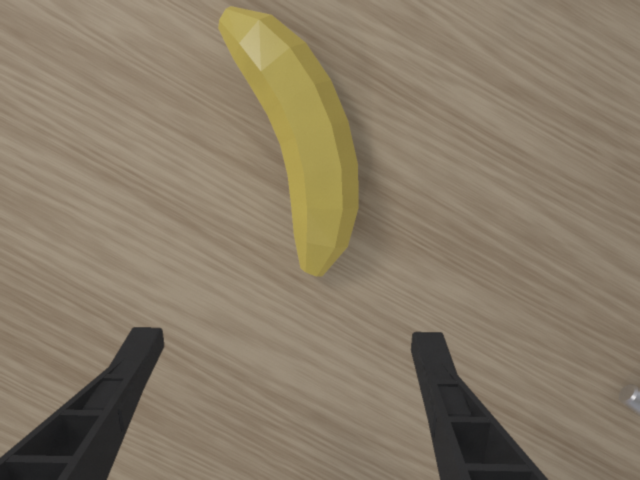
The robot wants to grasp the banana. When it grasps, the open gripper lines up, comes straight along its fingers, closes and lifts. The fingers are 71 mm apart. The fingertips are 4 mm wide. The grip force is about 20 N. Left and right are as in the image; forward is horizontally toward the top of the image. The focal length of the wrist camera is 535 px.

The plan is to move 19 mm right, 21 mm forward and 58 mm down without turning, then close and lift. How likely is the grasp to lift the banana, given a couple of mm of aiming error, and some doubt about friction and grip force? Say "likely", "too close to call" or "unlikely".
too close to call

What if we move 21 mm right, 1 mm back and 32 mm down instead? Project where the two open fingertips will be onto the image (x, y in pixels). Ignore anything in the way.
(251, 310) and (456, 313)
